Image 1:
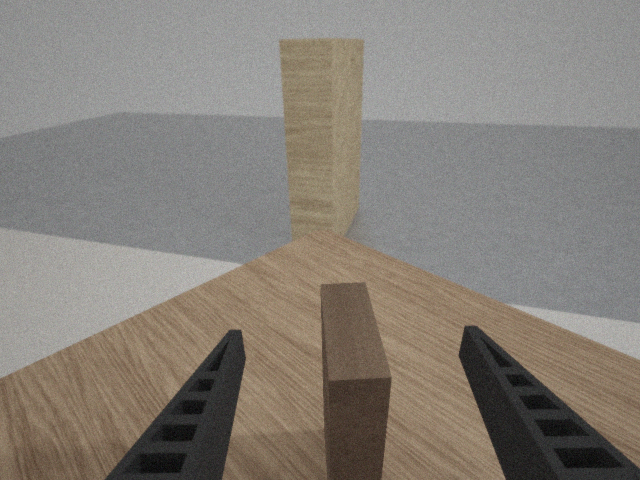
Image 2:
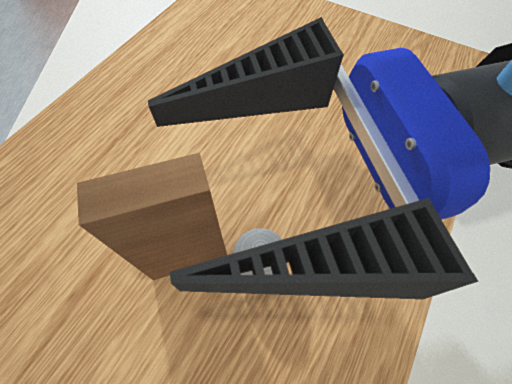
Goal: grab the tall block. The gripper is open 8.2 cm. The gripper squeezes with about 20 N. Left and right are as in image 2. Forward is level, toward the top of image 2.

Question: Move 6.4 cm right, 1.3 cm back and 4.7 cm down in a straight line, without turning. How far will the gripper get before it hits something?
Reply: All the way
